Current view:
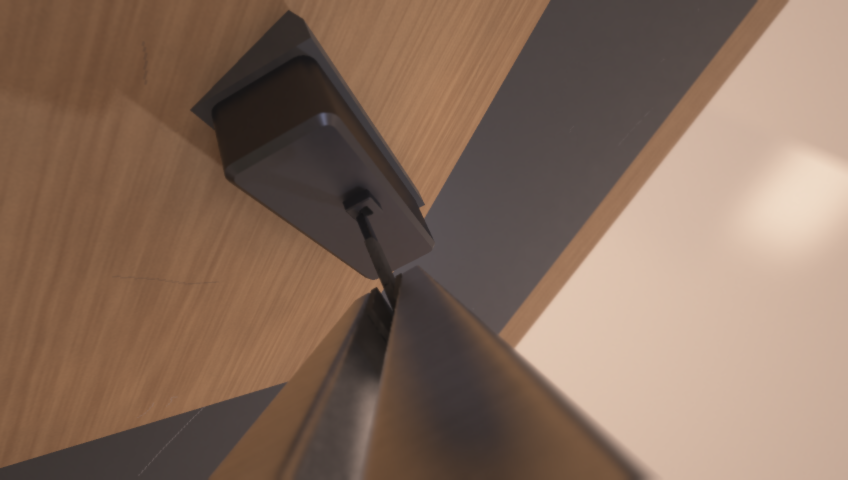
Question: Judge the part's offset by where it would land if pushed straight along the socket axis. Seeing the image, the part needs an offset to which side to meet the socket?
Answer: The right

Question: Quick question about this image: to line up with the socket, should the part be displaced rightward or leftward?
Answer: It should be displaced rightward.

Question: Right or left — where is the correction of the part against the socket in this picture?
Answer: Right

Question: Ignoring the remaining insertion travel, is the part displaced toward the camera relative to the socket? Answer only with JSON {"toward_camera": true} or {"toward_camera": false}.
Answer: {"toward_camera": false}

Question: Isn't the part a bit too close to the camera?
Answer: No

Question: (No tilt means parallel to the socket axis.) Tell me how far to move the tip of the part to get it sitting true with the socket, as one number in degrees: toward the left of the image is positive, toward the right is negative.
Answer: -2°
